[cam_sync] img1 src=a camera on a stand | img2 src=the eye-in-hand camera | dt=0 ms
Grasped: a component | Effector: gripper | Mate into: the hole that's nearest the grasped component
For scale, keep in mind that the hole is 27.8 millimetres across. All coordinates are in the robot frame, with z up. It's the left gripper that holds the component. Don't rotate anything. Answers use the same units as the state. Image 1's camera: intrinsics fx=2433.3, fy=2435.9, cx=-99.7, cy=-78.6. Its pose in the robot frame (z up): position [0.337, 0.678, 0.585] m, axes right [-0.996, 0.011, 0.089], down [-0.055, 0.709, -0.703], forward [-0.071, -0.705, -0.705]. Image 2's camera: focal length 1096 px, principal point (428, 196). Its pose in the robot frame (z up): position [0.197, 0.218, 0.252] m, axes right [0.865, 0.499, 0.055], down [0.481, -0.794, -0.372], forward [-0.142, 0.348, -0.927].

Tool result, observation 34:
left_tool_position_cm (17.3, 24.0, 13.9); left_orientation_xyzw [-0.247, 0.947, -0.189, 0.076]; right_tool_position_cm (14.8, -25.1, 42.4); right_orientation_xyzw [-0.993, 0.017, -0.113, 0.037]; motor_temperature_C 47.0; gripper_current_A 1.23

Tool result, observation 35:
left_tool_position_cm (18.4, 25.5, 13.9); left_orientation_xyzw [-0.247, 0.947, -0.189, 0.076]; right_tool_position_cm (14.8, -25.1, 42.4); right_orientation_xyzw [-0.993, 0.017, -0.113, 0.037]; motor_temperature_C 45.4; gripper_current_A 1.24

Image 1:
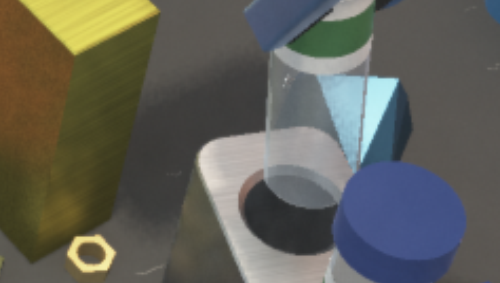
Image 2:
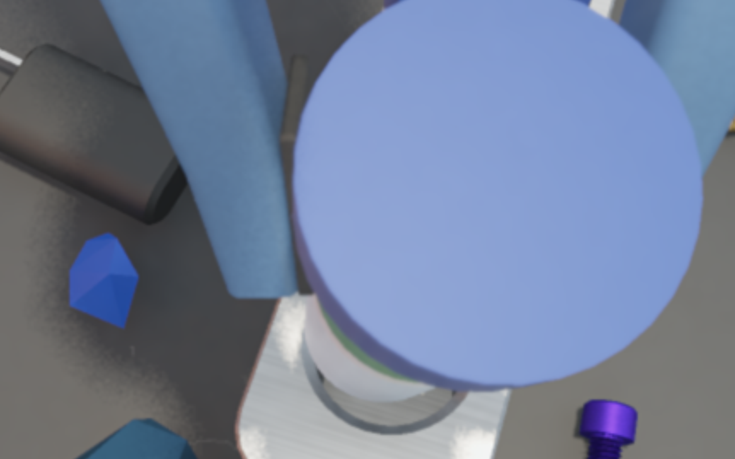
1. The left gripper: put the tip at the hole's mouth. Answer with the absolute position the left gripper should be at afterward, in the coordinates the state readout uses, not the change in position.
(18.6, 25.6, 12.5)

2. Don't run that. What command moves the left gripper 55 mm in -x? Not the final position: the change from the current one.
(-5.5, 0.0, 0.0)

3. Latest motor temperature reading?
45.4 C
